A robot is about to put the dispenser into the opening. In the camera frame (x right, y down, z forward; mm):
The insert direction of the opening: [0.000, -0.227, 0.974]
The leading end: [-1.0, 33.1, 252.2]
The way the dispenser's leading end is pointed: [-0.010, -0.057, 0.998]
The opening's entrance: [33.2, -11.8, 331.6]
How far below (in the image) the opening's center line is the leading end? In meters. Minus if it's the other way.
0.0257
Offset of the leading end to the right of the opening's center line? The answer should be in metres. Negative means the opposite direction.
-0.0342
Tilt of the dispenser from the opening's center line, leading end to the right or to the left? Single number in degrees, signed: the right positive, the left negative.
-1
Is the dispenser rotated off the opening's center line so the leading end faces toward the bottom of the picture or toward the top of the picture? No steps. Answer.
down
